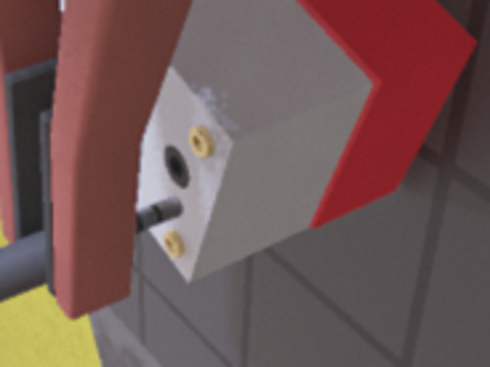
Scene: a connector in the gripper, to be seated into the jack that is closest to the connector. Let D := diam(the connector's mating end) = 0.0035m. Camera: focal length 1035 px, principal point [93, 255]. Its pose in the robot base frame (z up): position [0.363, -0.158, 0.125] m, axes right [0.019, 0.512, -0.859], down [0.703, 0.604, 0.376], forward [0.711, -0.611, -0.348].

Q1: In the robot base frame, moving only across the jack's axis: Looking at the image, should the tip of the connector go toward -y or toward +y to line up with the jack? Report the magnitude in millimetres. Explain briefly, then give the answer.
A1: Move toward the bottom of the picture ≈ -5.8 mm, along [0.68, 0.74, 0.00]
Move away from the viewer ≈ 5.8 mm, along [0.74, -0.68, 0.00]
y: -5.8 × 0.74 + 5.8 × -0.68 = -8.2 mm
Answer: -y, 8.2 mm

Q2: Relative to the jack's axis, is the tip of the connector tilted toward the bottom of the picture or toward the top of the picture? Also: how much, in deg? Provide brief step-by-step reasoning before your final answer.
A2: Tip at [179, 204]
20 mm back along its center line: [67, 248]
If it were straight, that would be at [68, 252]
The difference has a component of 4.2 px toward the top of the picture
At about 6.67 px/mm, that's 4.2 / 6.67 = 0.6 mm
Its tail end leans asin(0.6 / 20) = 2° that way, so its tip points toward the bottom of the picture
Answer: down, 2°

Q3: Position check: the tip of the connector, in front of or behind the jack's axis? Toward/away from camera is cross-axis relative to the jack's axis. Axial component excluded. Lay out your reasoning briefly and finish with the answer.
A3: Tip at [179, 204], jack at [176, 166]
Gap along the axis ≈ 5.0 mm
Pushed straight in, it lands at [205, 193]
Its miss has a component of 16.4 px toward the viewer
Scale that way ≈ 2.84 px/mm
Offset = 16.4 / 2.84 = 5.8 mm
Answer: in front

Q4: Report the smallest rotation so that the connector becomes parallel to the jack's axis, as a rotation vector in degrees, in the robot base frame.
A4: [-1, 1, 0]

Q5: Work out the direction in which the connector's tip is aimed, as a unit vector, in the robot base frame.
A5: [0.02, 0.02, -1.00]

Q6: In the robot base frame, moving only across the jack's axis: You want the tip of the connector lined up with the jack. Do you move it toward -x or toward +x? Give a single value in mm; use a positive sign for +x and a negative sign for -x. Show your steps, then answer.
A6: Move toward the bottom of the picture ≈ -5.8 mm, along [0.68, 0.74, 0.00]
Move away from the viewer ≈ 5.8 mm, along [0.74, -0.68, 0.00]
x: -5.8 × 0.68 + 5.8 × 0.74 = 0.3 mm
Answer: 0.3

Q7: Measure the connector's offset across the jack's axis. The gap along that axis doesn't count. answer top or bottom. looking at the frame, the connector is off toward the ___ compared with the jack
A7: bottom

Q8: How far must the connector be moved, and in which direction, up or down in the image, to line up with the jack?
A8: 5.8 mm up
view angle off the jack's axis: 63°
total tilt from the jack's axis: 2°
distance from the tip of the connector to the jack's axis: 8.2 mm
